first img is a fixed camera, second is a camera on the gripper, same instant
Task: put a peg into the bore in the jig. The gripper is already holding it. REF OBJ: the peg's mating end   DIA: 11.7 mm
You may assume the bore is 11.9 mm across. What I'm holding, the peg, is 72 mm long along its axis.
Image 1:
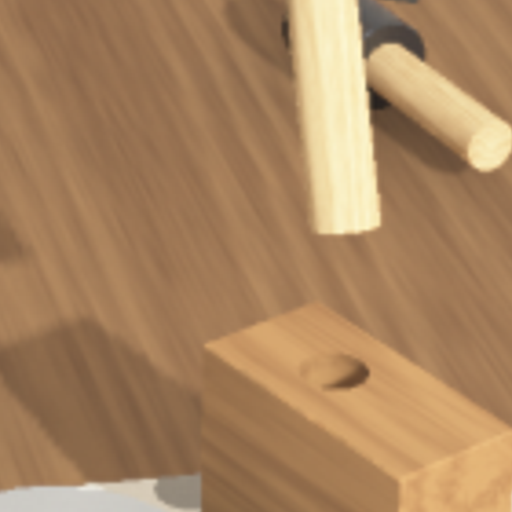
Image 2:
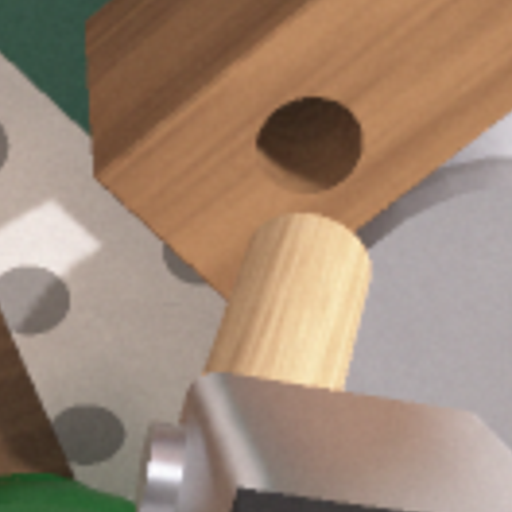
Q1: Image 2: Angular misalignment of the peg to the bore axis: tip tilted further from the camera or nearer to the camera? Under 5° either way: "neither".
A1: neither
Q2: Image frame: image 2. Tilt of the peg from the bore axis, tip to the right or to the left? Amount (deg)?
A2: right, 21°
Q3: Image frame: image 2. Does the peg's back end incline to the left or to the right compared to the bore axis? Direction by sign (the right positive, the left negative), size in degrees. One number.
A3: -21
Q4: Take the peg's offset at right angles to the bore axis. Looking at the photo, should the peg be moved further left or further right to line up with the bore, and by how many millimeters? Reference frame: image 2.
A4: Further right, 3.7 mm
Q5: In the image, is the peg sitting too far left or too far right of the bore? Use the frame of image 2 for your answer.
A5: Left
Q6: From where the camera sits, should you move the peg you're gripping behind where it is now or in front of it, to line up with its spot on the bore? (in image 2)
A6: Behind
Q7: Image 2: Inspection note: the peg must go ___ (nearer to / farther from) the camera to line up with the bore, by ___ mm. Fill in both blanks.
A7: Farther from, 2.4 mm
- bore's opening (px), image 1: (333, 371)
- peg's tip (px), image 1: (345, 227)
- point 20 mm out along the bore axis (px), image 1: (337, 267)
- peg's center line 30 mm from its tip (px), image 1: (326, 49)
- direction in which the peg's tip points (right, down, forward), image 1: [0.11, 0.99, 0.02]
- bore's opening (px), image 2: (309, 146)
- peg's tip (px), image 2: (308, 263)
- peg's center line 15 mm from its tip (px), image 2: (275, 375)
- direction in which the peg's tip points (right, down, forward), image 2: [0.26, -0.64, 0.72]
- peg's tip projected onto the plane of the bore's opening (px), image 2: (270, 138)
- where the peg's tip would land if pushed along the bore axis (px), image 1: (340, 358)
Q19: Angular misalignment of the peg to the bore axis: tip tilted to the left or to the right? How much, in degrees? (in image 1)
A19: right, 8°
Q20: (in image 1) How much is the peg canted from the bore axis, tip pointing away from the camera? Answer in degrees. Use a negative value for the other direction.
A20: -20
